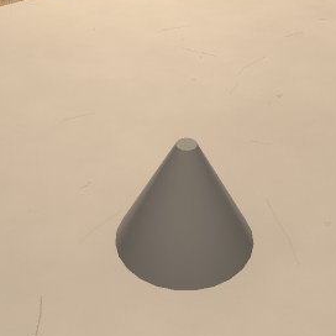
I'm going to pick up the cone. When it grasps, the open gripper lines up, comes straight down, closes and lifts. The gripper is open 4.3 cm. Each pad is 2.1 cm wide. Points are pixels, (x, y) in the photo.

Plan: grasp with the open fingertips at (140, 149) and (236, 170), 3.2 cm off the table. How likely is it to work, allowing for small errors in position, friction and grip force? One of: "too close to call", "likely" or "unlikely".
too close to call
